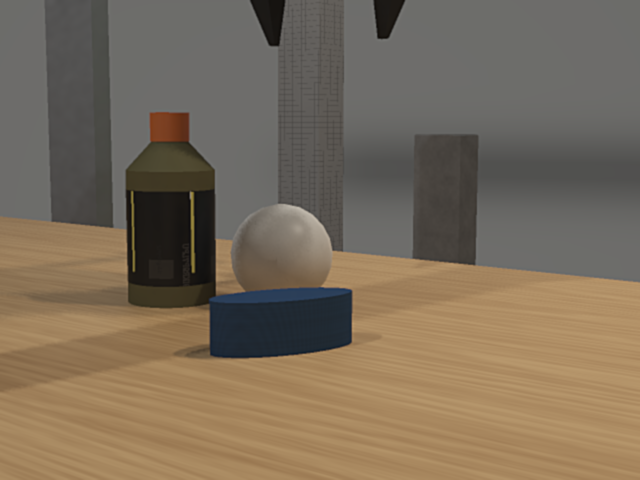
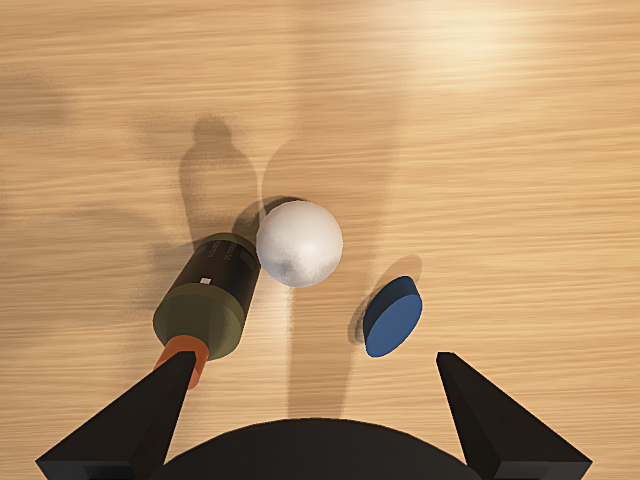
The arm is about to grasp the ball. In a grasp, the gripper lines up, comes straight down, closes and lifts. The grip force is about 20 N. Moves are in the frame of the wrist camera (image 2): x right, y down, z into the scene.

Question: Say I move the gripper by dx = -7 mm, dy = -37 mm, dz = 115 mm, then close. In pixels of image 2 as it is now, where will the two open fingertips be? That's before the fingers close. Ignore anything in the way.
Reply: (245, 250) and (372, 251)

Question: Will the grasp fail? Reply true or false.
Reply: true
